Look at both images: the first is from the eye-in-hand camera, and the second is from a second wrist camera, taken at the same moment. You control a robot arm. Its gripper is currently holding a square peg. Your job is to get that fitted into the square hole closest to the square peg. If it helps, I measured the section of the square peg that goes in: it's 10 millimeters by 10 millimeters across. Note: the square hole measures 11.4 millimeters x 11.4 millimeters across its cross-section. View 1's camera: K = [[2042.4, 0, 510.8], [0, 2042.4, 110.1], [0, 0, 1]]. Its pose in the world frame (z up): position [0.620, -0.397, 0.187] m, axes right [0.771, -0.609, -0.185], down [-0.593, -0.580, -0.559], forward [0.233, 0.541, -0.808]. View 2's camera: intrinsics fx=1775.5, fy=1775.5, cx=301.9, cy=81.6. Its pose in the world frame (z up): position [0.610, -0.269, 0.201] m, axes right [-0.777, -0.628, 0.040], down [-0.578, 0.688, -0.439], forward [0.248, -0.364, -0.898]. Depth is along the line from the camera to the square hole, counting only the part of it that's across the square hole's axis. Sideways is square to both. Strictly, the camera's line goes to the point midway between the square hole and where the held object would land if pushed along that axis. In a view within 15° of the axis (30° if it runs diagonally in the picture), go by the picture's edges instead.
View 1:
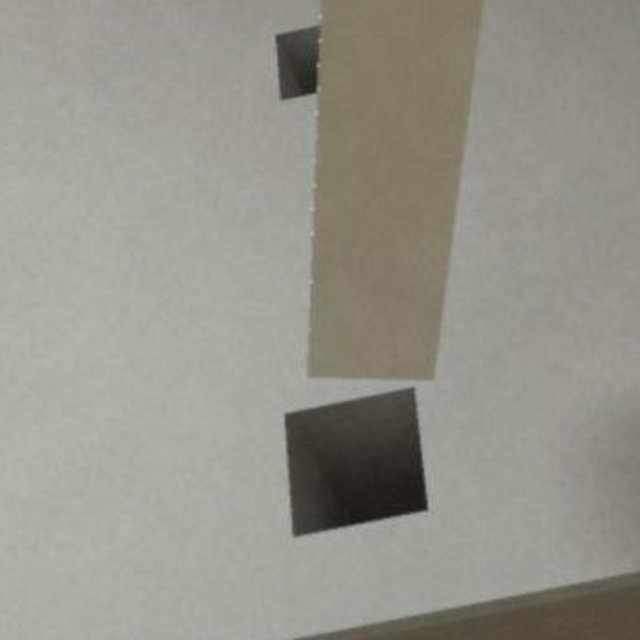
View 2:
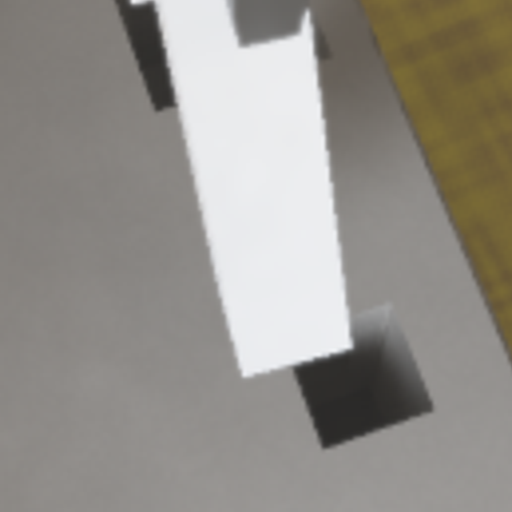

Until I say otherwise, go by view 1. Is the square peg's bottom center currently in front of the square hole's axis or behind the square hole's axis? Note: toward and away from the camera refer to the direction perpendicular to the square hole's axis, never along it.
Behind
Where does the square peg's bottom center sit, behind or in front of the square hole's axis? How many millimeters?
Behind, 4.3 mm
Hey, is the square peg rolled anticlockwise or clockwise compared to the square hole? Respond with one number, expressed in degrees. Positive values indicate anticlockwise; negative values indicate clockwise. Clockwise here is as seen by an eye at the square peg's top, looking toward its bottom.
-5
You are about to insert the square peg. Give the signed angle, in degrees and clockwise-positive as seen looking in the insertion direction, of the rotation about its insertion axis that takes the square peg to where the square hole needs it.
-5°
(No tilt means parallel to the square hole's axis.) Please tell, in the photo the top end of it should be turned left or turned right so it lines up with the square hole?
left
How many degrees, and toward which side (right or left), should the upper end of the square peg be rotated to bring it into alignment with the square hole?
16° to the left
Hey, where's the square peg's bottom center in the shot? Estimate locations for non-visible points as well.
(371,328)
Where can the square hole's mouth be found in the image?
(354,461)
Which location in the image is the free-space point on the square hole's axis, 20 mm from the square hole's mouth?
(288,348)
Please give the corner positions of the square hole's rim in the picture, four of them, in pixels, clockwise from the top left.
(284,413), (414,386), (428,510), (292,537)
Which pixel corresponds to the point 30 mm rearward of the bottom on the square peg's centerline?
(390,94)
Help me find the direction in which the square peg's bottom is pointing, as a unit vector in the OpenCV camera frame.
[-0.10, 0.62, 0.78]
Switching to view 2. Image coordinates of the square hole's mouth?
(358,374)
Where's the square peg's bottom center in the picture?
(284,320)
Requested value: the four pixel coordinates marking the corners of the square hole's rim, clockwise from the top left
(281,339), (391,302), (435,410), (322,450)
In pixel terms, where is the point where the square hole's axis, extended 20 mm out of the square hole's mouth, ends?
(373,306)
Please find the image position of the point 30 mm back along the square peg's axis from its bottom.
(246,107)
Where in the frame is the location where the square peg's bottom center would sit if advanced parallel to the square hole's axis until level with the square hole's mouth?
(281,353)
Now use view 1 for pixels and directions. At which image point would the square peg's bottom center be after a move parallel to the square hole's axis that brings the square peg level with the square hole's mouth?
(399,384)
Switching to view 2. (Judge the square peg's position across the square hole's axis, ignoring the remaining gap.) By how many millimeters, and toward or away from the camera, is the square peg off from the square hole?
0.8 mm away from the camera.
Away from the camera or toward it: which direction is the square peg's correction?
Toward the camera.
